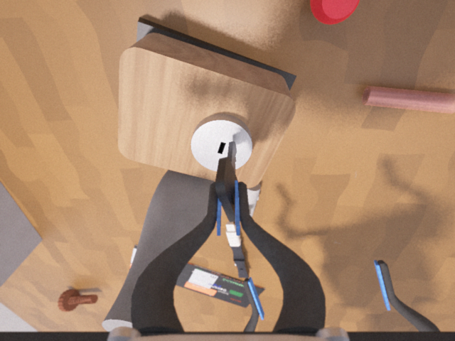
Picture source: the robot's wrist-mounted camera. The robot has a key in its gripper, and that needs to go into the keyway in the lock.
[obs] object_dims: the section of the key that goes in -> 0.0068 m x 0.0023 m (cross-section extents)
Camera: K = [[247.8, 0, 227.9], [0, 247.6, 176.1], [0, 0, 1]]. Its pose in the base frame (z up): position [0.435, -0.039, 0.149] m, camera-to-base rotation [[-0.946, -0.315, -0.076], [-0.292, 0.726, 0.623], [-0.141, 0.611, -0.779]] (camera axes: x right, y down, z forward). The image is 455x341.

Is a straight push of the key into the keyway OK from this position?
Not yet. Turn the key 34° clockwise, as seen from its rear end. Shift the key 0.006 m to the left and 0.004 m away from the viewer. Then guide it straight in.

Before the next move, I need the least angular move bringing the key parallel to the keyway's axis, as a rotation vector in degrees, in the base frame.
[0, -2, 0]

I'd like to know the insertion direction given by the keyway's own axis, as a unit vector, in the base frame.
[0.12, 0.00, -0.99]

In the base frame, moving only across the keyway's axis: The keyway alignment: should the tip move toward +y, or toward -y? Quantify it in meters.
+y, 0.006 m

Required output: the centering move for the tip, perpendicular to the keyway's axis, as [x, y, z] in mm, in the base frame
[4.6, 5.7, 0.5]

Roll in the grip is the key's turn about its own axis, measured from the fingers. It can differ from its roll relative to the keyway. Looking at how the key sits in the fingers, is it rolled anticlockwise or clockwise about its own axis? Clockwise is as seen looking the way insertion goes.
anticlockwise
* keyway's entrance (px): x=221, y=148
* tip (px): x=233, y=144
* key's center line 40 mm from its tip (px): x=228, y=201
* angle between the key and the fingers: 6°
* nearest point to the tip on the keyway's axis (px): x=221, y=150
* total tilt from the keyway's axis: 2°
